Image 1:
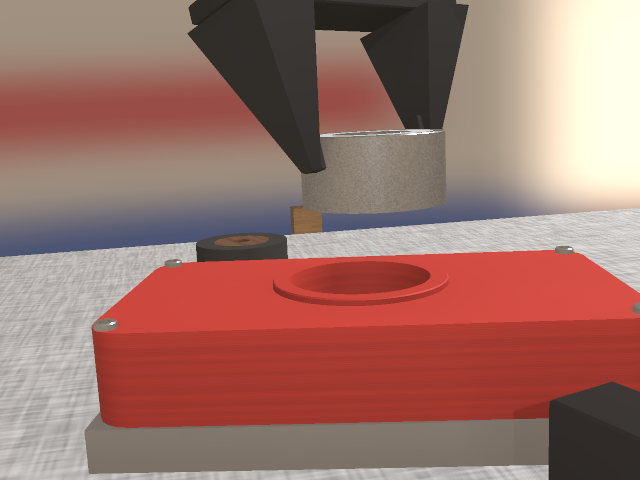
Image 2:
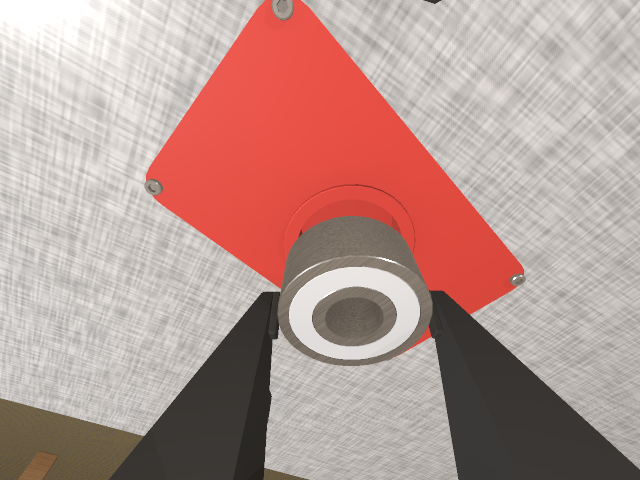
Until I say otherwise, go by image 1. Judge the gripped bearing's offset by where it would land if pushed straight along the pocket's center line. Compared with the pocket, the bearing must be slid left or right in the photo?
Left
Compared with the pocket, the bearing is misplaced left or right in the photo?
Right
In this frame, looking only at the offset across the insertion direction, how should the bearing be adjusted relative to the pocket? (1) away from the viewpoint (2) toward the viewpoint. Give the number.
1
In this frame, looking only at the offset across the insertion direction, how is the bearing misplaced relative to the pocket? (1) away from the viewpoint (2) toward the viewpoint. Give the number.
2
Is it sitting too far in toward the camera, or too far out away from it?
Too far in toward the camera
